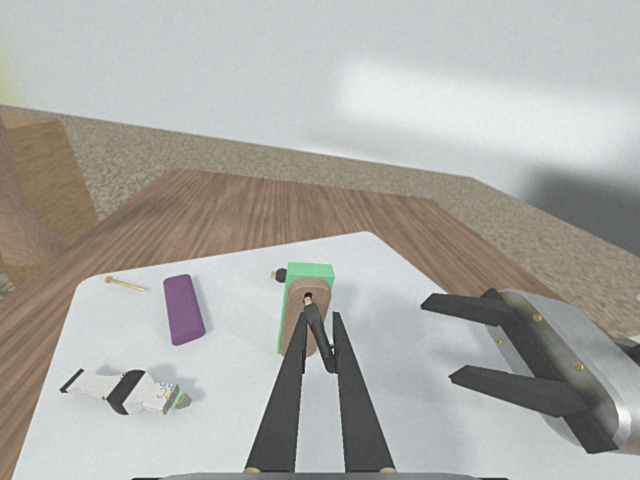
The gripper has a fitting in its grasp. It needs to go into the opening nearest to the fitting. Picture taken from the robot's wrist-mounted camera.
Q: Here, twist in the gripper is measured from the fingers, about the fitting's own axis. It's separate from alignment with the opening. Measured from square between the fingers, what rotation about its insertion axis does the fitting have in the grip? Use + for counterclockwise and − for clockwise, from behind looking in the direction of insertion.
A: 12°
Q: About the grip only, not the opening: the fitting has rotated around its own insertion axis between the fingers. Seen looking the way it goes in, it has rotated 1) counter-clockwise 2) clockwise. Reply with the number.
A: 1
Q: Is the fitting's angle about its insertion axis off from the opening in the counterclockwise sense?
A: Yes.
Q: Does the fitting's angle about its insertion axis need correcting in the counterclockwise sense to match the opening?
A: No.
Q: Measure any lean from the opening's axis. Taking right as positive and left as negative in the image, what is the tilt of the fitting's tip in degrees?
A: -11°
